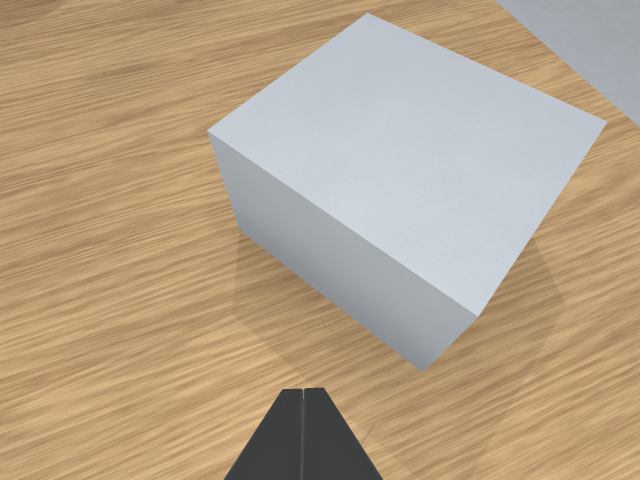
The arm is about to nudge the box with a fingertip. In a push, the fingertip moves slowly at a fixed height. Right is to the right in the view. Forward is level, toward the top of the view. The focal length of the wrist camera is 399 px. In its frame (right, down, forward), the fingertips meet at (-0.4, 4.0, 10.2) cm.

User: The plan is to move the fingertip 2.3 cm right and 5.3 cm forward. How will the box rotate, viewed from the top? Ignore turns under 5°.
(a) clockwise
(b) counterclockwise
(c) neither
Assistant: c
